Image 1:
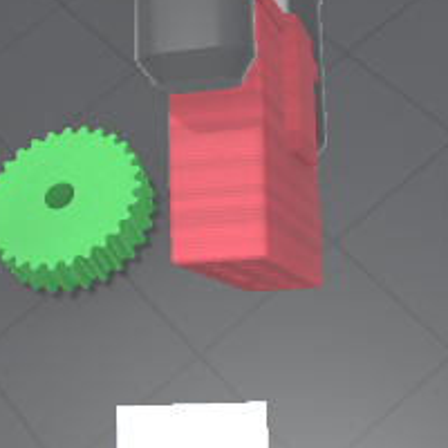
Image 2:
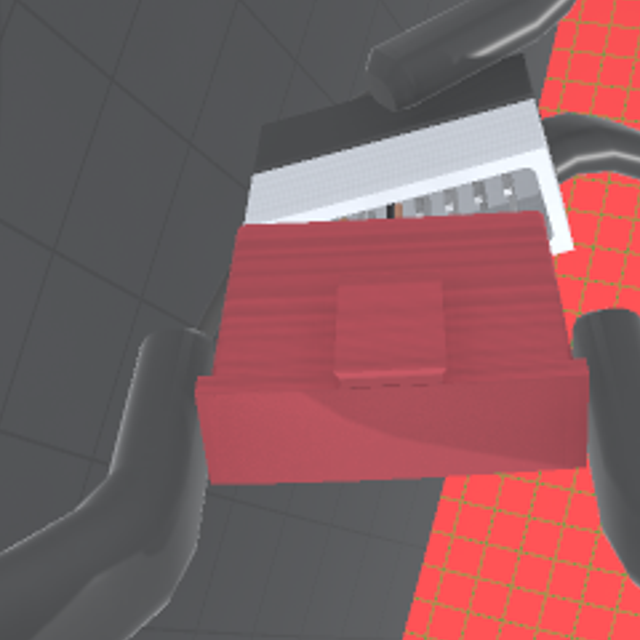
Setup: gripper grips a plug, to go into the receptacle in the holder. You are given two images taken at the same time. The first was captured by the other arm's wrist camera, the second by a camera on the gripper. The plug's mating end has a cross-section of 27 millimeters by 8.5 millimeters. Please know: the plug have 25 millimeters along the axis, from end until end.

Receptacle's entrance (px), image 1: (198, 404)
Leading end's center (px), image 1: (255, 277)
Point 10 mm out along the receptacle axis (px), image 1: (195, 298)
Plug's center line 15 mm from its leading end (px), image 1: (249, 123)
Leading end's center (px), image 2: (392, 257)
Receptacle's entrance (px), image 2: (409, 239)
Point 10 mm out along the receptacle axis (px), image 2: (411, 296)
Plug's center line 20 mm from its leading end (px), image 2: (394, 396)
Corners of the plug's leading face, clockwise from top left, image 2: (236, 223), (543, 208), (543, 288), (246, 302)
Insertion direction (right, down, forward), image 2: [-0.03, -0.39, 0.92]
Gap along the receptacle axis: 12 mm
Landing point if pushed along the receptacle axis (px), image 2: (391, 192)
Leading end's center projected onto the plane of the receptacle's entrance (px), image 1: (259, 402)
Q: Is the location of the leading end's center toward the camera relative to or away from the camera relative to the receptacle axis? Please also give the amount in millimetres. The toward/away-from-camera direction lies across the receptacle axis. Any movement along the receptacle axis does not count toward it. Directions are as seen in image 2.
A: Toward, 5 mm
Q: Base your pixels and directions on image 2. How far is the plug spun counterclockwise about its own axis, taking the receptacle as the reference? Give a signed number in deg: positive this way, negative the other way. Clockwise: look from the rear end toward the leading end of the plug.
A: -14
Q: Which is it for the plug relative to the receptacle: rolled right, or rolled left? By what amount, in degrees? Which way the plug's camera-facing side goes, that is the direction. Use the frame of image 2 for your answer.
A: Right, 14 deg
